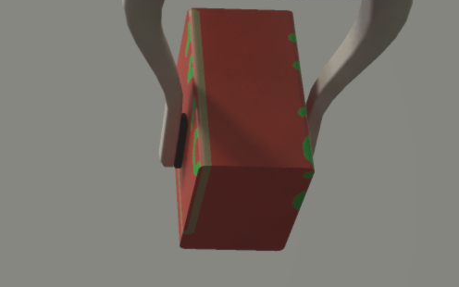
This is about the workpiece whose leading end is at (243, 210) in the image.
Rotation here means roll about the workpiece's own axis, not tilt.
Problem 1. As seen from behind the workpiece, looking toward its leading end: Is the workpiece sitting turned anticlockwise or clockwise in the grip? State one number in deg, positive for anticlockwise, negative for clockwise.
-2
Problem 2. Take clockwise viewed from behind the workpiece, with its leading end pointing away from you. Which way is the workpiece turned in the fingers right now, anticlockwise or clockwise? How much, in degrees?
2° clockwise
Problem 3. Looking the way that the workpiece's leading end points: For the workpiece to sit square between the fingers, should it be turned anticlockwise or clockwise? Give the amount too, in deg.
2° anticlockwise
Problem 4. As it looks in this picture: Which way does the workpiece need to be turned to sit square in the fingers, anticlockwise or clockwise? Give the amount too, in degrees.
2° clockwise
